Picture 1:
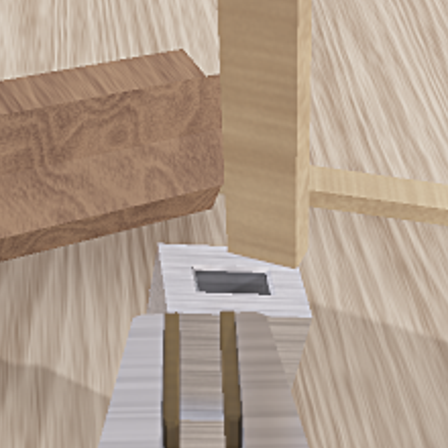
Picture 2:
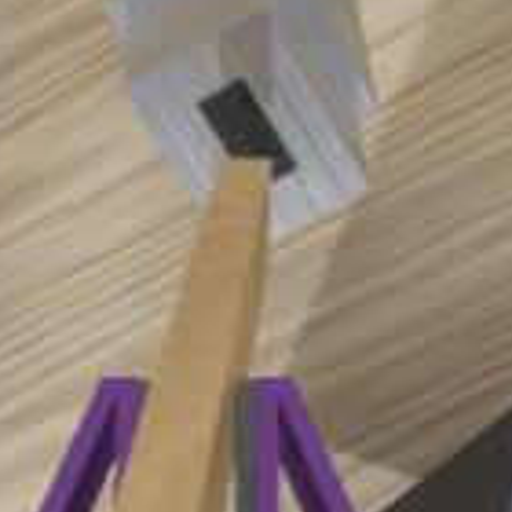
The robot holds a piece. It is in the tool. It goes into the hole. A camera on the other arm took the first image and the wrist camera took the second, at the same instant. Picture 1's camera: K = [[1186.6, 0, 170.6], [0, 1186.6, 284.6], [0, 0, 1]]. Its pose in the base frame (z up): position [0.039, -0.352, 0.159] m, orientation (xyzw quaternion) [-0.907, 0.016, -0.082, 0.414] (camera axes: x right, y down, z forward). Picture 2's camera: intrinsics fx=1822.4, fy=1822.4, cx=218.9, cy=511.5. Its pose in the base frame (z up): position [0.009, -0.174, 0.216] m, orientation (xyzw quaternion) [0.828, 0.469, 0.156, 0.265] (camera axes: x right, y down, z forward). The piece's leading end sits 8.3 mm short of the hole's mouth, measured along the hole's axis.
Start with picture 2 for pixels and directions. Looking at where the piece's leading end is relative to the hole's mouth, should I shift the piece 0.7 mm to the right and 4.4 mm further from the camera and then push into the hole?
Not yet. That move goes the wrong way. Swing the piece's tail end 5 degrees to the right and 10 degrees further from the camera, pivoting on its tip. Roll it 31 degrees anticlockwise, as seen from its tail end. Move the piece 0.7 mm to the right and 4.4 mm nearer to the camera. Then guide it straight in.
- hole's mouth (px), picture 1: [233, 279]
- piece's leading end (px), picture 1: [267, 251]
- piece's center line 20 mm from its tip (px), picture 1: [266, 142]
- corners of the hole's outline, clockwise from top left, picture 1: [195, 267], [266, 270], [271, 292], [199, 289]
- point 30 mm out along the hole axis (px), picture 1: [268, 121]
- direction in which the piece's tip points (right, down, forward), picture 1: [0.06, 0.76, 0.65]
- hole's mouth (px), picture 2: [248, 139]
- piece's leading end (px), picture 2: [245, 213]
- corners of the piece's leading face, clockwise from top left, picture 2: [221, 158], [271, 159], [268, 267], [219, 265]
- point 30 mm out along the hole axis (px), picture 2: [255, 276]
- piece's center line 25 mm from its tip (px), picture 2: [226, 291]
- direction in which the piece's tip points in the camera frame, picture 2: [0.08, -0.43, 0.90]
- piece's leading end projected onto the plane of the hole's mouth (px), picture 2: [243, 177]
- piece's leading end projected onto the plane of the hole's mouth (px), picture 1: [257, 291]
